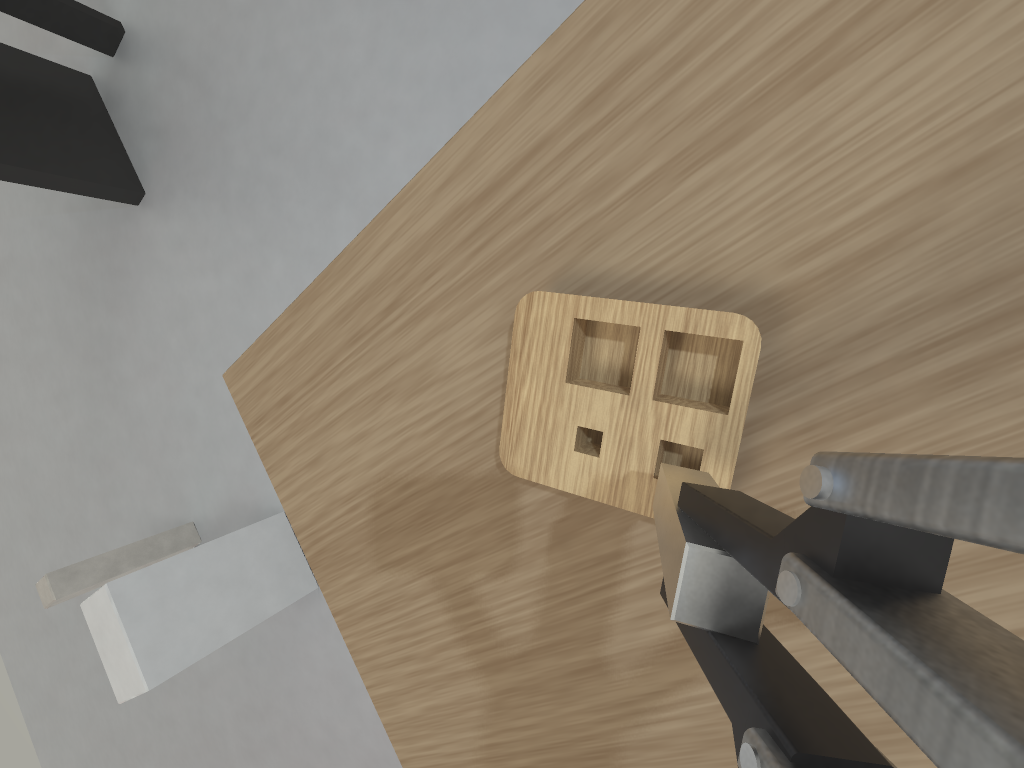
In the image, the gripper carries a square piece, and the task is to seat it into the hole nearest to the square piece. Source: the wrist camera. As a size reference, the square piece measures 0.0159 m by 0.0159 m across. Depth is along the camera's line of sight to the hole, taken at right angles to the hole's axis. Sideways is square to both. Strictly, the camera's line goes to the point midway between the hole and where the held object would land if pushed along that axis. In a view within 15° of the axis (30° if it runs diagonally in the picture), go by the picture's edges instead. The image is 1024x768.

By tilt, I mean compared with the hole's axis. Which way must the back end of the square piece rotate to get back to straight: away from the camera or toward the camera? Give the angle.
Away from the camera, 10°

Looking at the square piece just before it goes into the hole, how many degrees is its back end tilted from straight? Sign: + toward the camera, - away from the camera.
+10°

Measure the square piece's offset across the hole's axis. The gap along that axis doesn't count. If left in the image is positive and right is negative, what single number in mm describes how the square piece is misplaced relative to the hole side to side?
-5 mm

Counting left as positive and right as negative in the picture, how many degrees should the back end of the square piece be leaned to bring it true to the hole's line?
10°

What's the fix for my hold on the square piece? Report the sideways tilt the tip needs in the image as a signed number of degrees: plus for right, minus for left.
10°
